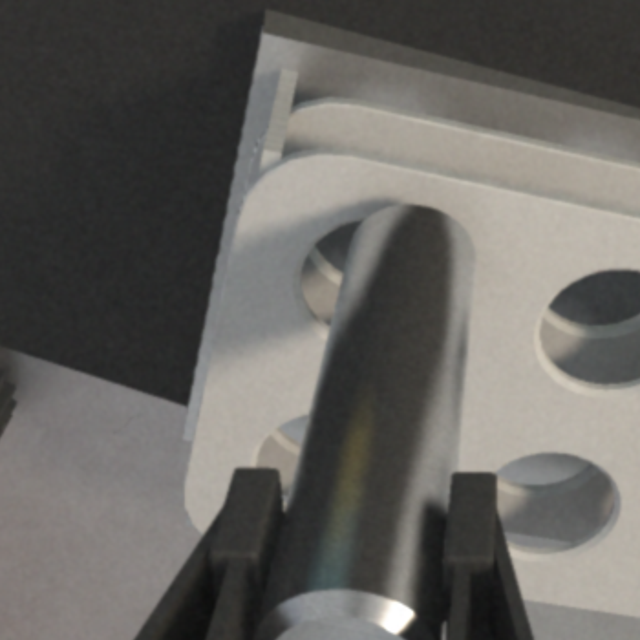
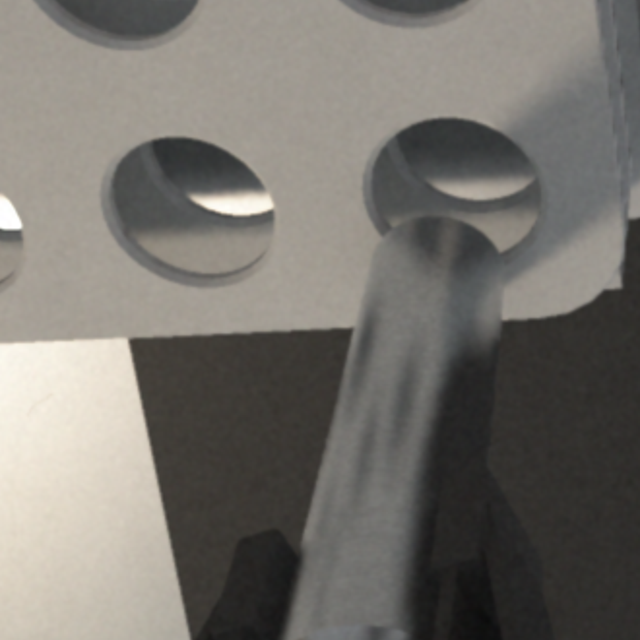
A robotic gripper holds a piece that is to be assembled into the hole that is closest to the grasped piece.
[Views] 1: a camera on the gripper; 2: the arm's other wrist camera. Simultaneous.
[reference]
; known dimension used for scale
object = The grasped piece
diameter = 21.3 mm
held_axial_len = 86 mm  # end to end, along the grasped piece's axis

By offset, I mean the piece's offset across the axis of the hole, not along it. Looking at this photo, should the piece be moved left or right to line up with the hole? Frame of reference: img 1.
It should be moved left.
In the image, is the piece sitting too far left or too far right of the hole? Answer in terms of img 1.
Right
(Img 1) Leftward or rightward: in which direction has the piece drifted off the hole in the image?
Rightward
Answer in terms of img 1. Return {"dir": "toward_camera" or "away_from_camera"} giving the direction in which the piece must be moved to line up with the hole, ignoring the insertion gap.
{"dir": "away_from_camera"}
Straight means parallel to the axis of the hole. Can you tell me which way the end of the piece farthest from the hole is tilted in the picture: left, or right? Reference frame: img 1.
Left
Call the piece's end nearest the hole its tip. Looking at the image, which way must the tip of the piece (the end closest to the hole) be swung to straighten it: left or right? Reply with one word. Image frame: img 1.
left
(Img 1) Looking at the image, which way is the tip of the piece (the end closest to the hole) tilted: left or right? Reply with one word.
right
